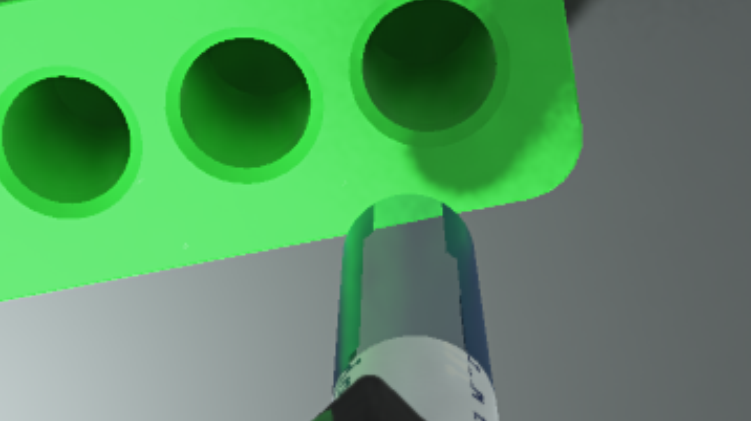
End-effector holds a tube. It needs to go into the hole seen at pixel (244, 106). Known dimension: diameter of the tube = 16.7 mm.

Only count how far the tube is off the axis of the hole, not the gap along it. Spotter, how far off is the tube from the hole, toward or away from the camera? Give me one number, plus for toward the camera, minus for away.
-13 mm
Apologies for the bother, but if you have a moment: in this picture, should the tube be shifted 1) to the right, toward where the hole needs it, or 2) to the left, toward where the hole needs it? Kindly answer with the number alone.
2
